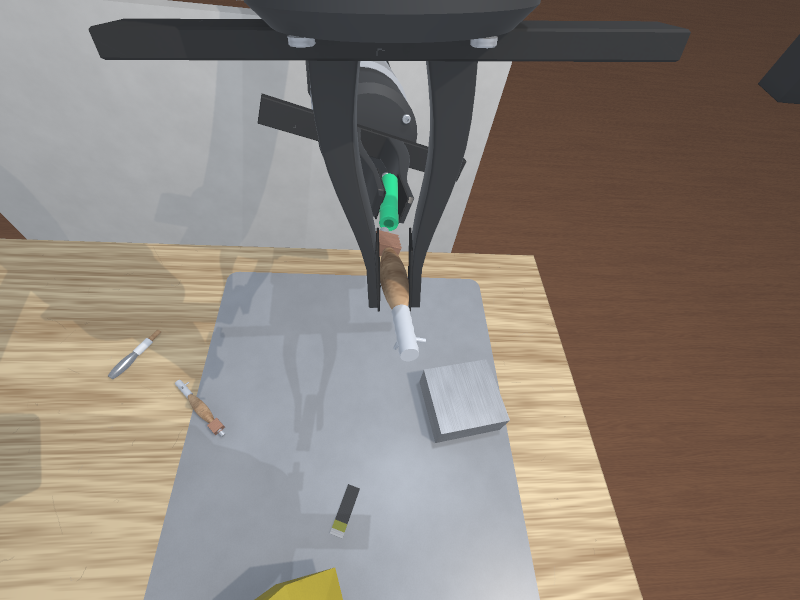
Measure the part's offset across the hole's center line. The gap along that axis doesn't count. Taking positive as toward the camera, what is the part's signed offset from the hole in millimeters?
+1.4 mm
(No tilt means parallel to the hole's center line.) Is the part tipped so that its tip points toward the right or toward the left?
Its tip points toward the left.
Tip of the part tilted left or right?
Left
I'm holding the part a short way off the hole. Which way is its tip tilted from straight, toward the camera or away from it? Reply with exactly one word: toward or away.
away
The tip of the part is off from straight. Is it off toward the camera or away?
away
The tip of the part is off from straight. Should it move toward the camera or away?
toward
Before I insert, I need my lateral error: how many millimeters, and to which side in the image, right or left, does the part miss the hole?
2.0 mm, left
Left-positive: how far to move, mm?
-2.0 mm
